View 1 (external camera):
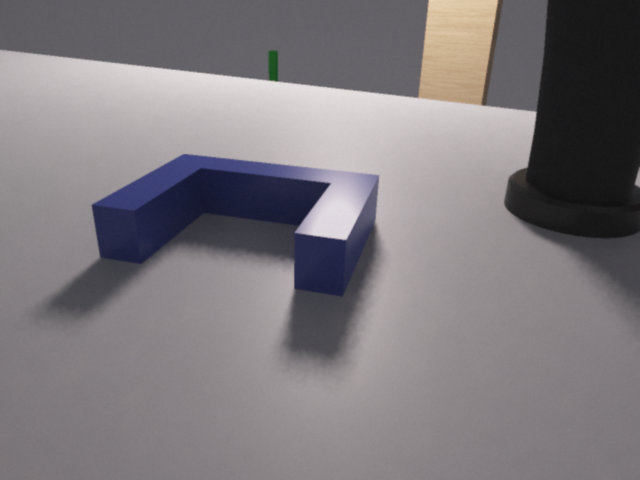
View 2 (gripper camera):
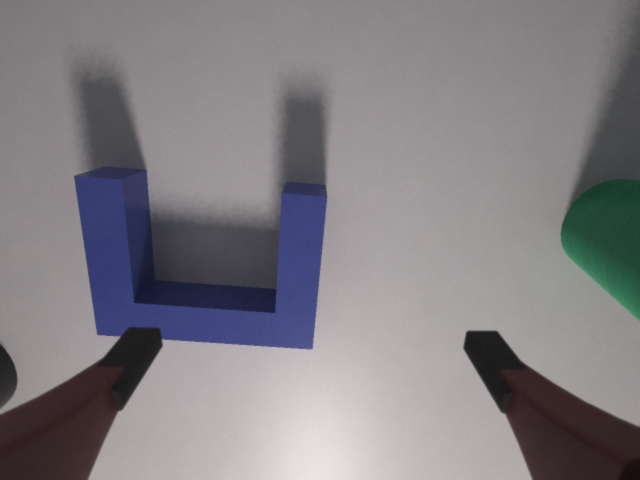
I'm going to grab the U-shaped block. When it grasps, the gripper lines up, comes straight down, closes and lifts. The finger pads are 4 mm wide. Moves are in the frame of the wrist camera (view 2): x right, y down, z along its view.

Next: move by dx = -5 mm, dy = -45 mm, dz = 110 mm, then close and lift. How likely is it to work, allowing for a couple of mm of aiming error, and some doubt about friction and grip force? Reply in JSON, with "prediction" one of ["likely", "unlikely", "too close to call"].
{"prediction": "likely"}

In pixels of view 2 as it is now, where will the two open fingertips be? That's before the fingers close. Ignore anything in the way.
(231, 213) and (383, 215)

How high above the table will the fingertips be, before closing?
15 mm
